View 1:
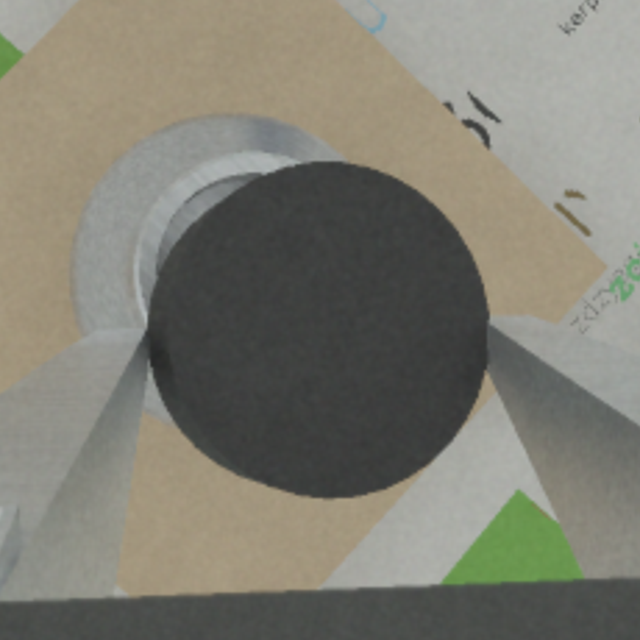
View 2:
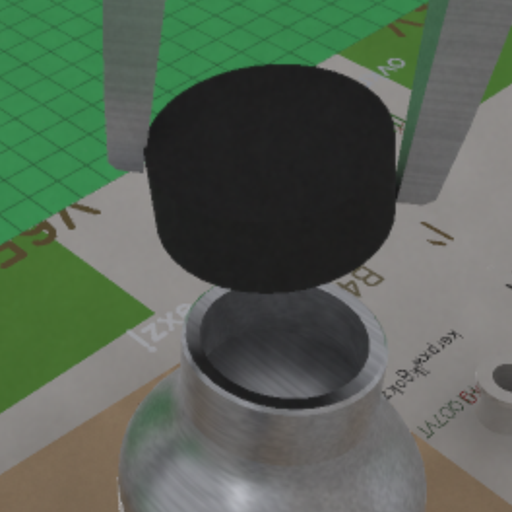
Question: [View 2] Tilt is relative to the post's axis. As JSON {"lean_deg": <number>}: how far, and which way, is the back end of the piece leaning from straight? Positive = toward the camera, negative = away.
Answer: {"lean_deg": 4.4}
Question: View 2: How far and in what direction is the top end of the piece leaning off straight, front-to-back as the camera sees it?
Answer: 4.4° toward the camera
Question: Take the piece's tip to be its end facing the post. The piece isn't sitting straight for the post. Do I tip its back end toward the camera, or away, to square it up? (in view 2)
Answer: Away
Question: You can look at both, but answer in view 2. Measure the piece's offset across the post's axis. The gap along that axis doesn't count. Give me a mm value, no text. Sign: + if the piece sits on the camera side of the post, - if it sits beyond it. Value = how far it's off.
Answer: -10.4
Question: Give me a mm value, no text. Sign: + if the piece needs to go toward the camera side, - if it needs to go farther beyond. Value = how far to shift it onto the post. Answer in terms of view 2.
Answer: 10.4
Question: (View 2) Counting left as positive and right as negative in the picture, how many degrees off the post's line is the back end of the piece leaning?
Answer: 7.5°
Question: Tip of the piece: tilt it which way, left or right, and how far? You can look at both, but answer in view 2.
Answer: 7.5° to the left
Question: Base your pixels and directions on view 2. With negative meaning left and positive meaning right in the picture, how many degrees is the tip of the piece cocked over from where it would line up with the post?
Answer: 7.5°
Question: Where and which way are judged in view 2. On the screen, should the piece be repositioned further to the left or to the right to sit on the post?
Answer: It should be repositioned further to the right.
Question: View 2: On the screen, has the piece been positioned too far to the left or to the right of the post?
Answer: It has been positioned too far to the left.
